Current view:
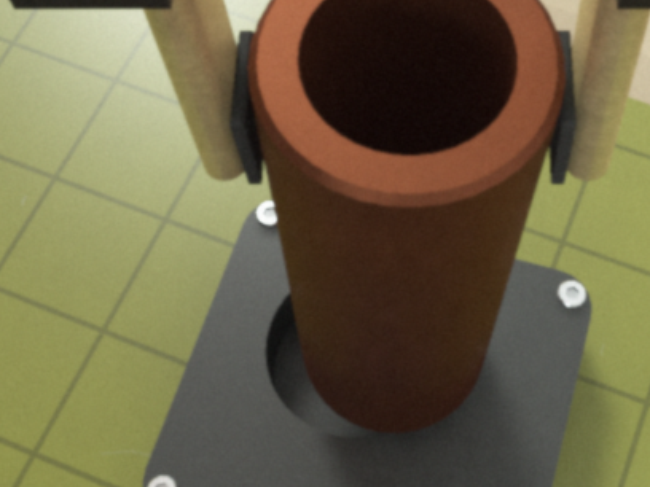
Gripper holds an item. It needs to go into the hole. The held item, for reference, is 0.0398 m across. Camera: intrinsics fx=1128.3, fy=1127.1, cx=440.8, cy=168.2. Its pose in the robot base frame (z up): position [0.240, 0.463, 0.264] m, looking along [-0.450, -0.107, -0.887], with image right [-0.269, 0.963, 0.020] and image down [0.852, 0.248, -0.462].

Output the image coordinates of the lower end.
(394, 342)
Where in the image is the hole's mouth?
(356, 346)
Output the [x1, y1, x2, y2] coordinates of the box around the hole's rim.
[265, 263, 446, 436]
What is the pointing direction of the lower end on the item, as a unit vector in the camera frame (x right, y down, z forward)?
[-0.05, 0.44, 0.90]
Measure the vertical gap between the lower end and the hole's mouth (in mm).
7.4 mm
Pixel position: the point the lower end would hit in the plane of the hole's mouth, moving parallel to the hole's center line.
(394, 352)
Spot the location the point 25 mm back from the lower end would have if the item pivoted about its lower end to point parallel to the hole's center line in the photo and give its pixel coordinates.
(392, 301)
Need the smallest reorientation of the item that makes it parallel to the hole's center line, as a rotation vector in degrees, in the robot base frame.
[2, -1, 0]
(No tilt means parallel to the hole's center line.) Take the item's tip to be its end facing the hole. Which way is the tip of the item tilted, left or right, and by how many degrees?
Left, 2 degrees
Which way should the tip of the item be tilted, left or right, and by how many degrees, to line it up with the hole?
Right, 2 degrees
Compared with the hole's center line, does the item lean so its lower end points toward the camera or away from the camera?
Away
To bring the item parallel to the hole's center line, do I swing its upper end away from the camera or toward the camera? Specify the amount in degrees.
Away, 2 degrees
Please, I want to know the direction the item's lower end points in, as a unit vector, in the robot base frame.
[-0.01, -0.04, -1.00]
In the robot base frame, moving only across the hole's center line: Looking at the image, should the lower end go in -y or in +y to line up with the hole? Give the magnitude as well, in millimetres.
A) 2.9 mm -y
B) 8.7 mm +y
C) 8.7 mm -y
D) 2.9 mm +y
C
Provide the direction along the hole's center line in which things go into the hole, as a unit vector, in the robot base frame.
[0.00, 0.00, -1.00]
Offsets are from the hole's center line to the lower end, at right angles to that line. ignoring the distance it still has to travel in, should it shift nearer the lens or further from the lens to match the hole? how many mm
further from the lens, 2.4 mm
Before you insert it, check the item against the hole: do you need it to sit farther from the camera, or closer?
Farther
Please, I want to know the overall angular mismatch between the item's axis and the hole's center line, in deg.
2 degrees
